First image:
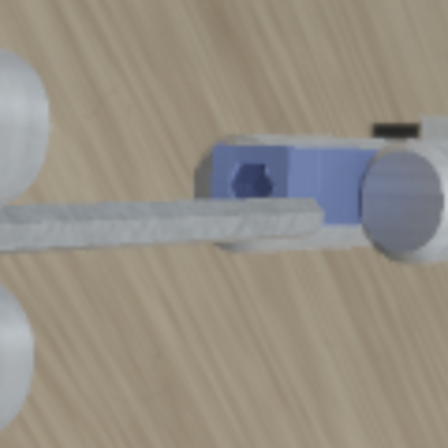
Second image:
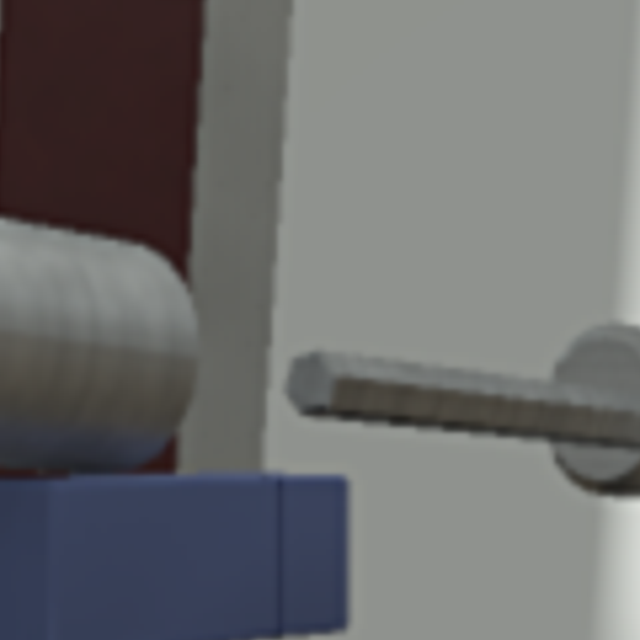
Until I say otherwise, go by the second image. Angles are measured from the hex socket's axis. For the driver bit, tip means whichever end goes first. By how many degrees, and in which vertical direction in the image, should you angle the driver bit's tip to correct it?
3° down

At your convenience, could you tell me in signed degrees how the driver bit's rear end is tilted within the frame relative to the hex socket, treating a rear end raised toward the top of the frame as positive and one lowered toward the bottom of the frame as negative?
-3°

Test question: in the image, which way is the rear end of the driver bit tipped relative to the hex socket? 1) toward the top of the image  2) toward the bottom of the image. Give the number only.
2

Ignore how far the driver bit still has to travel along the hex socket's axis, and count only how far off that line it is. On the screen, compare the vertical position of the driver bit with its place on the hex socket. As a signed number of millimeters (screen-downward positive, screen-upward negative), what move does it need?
+9.8 mm

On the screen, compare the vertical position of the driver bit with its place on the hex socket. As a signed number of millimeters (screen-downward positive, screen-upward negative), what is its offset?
-9.8 mm

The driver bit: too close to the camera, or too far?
Too far

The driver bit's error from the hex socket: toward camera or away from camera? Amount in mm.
Away from camera, 2.4 mm.

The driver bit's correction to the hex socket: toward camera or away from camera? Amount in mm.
Toward camera, 2.4 mm.
